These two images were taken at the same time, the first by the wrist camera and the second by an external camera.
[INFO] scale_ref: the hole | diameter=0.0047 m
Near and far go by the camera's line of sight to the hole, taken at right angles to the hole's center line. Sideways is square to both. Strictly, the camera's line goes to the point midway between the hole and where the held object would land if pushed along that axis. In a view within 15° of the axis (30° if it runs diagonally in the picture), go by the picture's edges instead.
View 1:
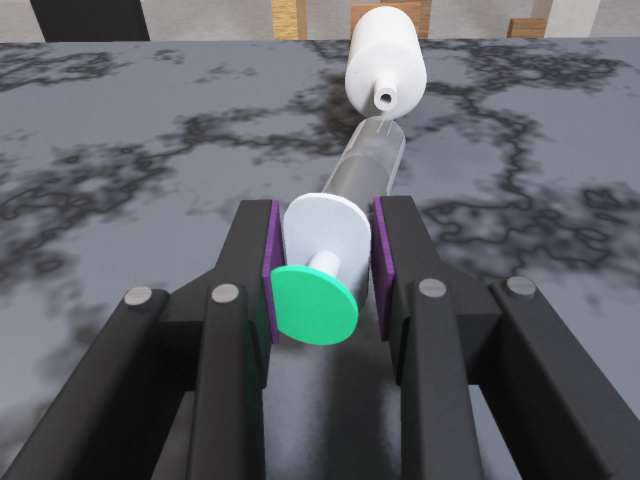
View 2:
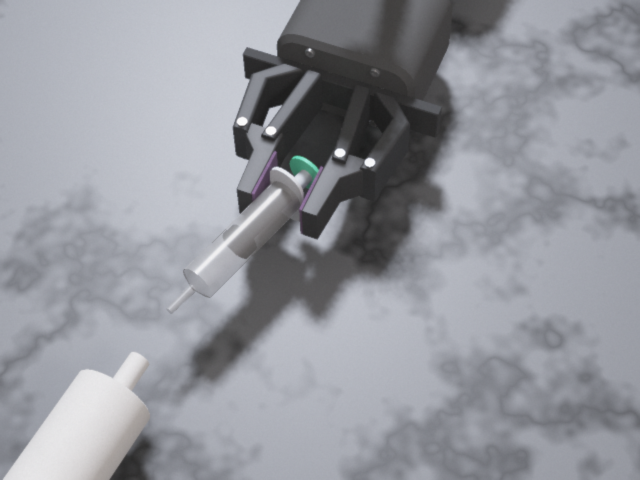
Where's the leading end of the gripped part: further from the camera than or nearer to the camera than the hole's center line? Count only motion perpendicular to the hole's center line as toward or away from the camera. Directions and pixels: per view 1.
nearer
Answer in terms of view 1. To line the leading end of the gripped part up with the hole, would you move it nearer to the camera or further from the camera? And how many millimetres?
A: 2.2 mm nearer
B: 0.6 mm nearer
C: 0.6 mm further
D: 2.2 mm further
D
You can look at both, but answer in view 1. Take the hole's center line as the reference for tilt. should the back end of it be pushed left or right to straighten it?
right
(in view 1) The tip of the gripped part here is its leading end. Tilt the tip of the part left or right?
Left
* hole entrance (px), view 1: (385, 99)
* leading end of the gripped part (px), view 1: (388, 119)
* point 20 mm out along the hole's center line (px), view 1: (386, 118)
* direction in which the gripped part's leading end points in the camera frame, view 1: [0.29, -0.60, 0.75]
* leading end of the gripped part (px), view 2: (169, 311)
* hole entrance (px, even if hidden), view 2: (140, 358)
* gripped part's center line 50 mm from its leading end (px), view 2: (243, 238)
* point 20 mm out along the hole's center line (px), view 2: (164, 323)
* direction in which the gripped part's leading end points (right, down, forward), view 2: [-0.64, 0.65, -0.41]
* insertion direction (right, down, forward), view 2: [-0.48, 0.74, -0.47]
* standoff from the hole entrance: 25.4 mm
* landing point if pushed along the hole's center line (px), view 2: (138, 355)
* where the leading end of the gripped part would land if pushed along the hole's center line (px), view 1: (387, 93)
